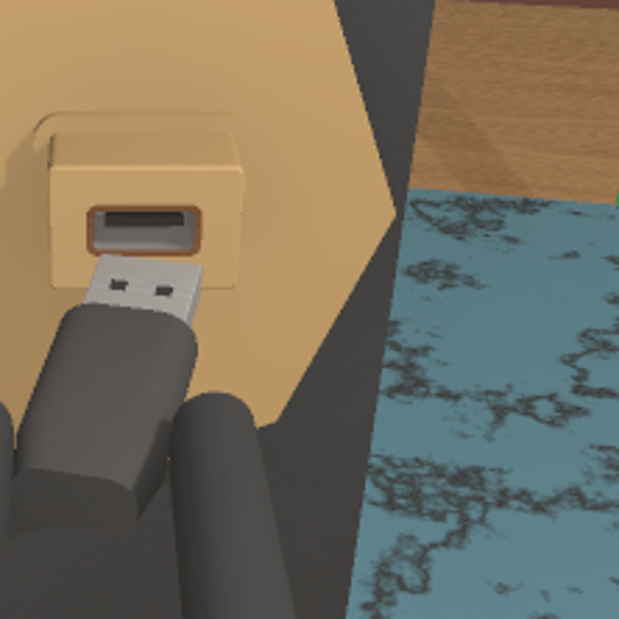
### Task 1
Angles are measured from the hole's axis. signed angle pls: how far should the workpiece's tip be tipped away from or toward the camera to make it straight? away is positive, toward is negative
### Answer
+12°
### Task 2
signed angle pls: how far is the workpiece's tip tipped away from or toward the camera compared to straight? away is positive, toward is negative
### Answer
-12°
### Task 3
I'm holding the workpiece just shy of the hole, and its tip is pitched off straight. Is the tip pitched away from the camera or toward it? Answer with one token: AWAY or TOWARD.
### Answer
TOWARD
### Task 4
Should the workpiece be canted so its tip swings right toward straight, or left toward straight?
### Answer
Left
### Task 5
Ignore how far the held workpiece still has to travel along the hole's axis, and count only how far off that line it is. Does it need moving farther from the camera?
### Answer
No.
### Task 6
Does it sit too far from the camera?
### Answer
Yes.
